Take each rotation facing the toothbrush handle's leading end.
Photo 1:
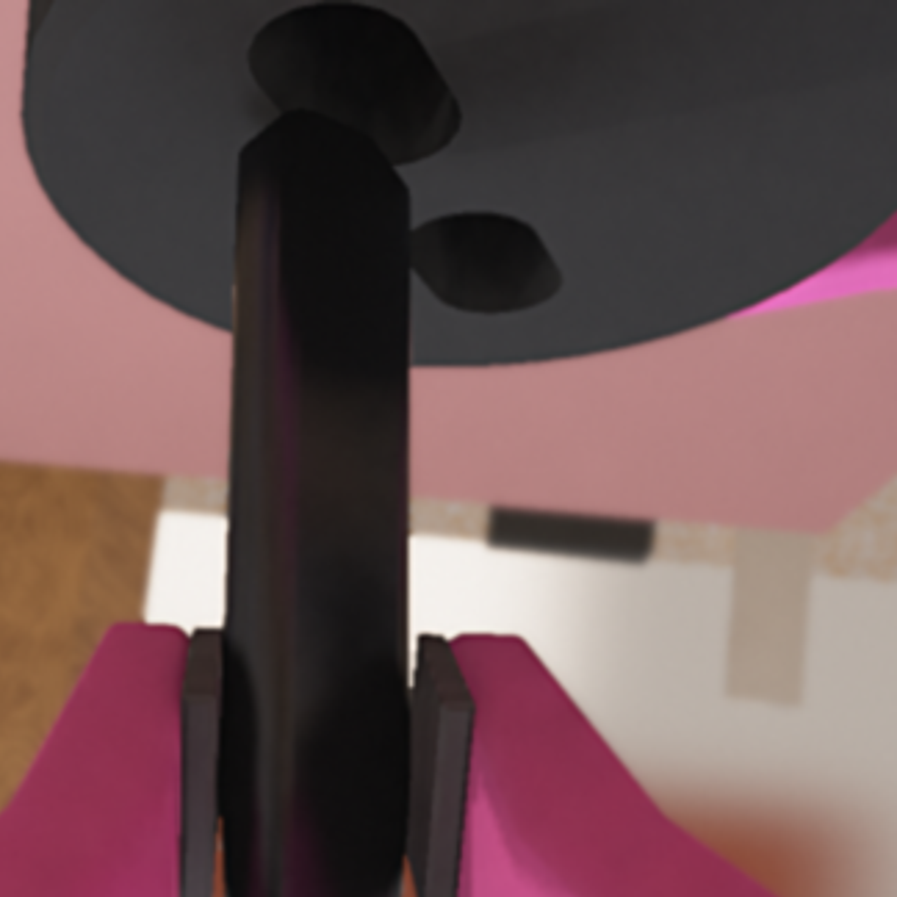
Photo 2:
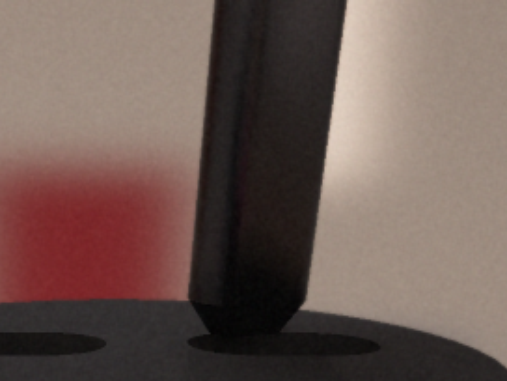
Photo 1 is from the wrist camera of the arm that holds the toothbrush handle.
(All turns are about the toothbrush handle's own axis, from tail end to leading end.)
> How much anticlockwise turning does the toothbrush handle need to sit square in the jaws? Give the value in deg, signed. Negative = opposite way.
-31

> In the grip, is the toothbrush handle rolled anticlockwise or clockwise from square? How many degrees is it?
anticlockwise, 31°
